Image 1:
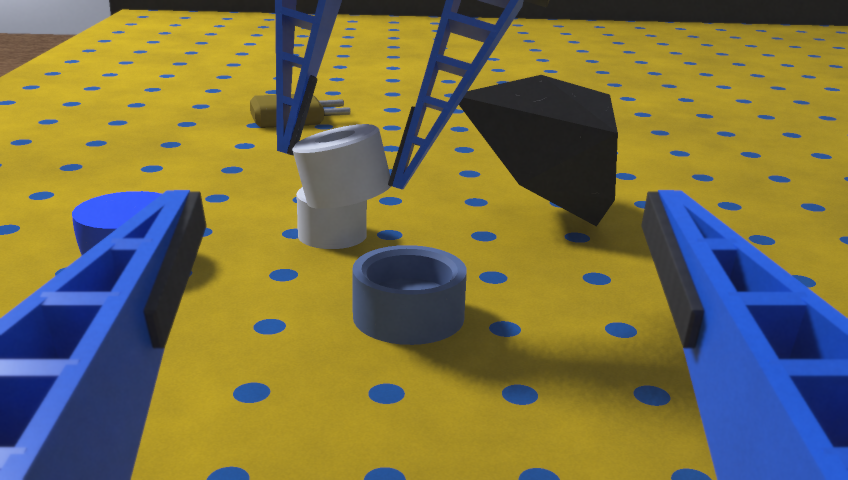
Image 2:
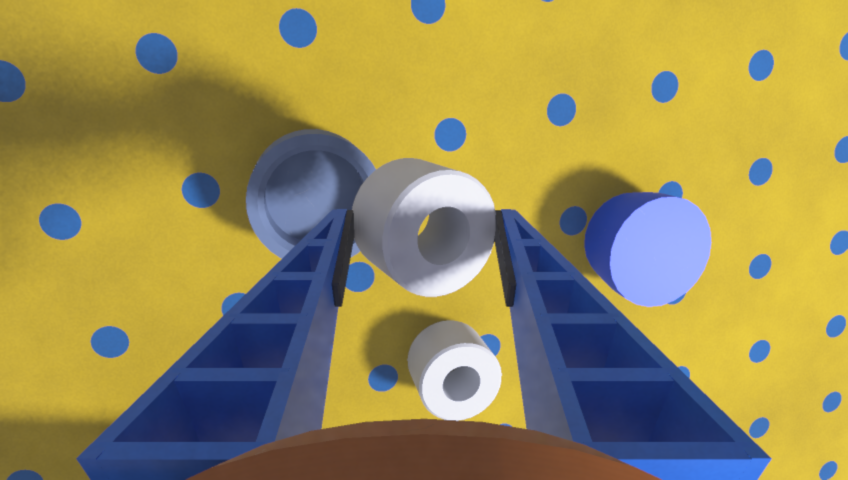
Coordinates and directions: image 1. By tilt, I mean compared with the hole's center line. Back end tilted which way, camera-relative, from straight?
Away from the camera.
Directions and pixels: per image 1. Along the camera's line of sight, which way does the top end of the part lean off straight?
Away from the camera
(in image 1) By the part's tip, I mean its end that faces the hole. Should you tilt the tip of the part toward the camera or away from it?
away
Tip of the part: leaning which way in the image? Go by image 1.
Right
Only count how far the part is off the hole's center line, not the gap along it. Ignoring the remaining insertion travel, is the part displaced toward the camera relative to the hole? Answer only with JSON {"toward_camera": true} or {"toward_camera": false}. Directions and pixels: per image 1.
{"toward_camera": false}
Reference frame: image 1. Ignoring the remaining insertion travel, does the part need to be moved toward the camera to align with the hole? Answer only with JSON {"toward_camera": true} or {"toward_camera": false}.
{"toward_camera": true}
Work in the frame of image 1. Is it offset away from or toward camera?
Away
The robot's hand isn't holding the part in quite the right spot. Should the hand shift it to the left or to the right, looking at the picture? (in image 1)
It should shift it to the right.
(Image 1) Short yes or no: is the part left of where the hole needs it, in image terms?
Yes
